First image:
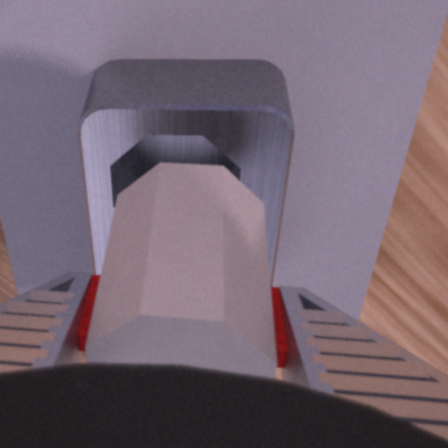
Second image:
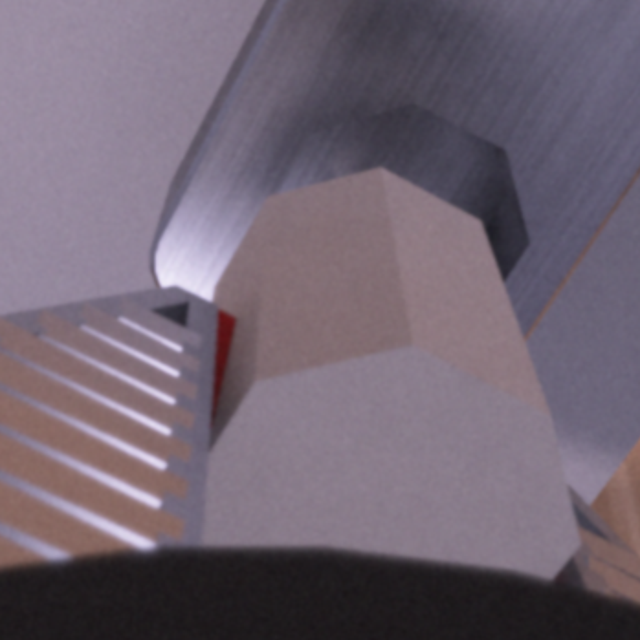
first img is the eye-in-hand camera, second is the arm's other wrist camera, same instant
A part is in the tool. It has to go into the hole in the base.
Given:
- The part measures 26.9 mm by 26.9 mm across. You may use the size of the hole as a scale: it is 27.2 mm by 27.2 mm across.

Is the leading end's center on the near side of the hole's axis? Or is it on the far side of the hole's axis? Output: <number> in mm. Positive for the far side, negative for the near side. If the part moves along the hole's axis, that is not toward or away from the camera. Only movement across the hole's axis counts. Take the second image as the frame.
1.1

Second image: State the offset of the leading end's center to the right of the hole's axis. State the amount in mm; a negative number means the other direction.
-5.0

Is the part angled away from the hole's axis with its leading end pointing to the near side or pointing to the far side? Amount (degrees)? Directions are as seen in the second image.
Near side, 1 degree

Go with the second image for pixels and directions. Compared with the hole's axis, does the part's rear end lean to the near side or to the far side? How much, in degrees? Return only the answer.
Far side, 1 degree
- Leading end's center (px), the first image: (188, 222)
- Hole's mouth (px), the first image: (174, 188)
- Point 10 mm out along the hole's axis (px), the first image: (172, 219)
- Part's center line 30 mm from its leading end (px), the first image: (180, 346)
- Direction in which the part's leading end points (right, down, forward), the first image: [0.14, -0.62, 0.77]
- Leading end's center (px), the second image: (359, 303)
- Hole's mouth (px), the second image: (396, 231)
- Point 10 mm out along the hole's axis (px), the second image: (403, 266)
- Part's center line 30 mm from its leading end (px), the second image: (375, 473)
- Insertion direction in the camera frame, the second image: [0.06, -0.37, 0.93]
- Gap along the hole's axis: 15.1 mm
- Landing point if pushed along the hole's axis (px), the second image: (352, 247)
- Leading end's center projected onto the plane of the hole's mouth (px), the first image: (190, 174)
